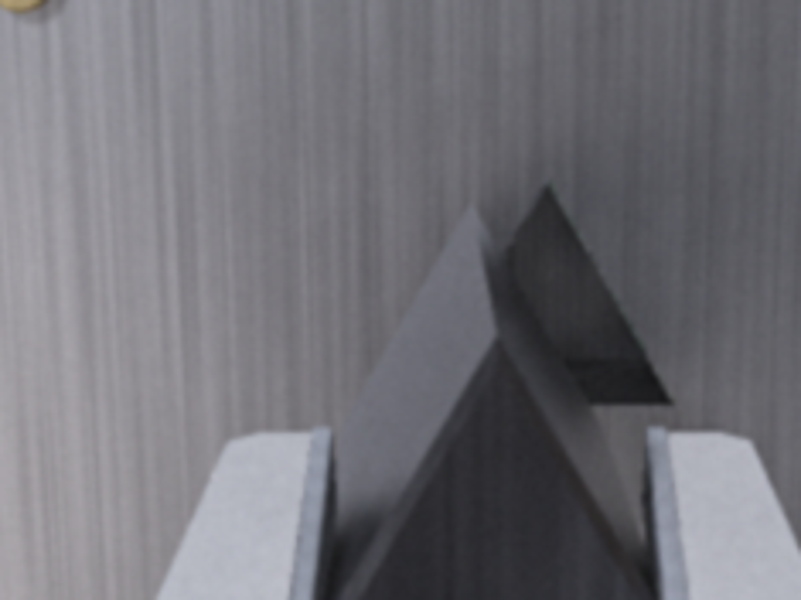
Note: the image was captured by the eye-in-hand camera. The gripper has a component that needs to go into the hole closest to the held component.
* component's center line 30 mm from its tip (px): [493, 519]
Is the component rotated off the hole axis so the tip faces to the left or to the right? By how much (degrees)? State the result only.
left, 3°
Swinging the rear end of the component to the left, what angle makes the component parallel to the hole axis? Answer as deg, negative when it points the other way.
3
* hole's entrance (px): [547, 333]
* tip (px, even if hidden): [470, 350]
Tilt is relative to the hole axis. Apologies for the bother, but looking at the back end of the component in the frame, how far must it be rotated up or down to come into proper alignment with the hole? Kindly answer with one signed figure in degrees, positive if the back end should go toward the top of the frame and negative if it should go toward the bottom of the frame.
+3°
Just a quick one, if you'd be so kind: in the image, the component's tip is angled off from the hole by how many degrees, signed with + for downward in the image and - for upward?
-3°
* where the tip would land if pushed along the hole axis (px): [471, 339]
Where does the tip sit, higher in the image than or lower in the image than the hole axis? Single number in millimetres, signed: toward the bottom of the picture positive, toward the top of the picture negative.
0.4
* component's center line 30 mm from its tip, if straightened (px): [463, 485]
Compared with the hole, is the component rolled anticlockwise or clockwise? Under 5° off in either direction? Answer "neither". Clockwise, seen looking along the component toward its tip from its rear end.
neither
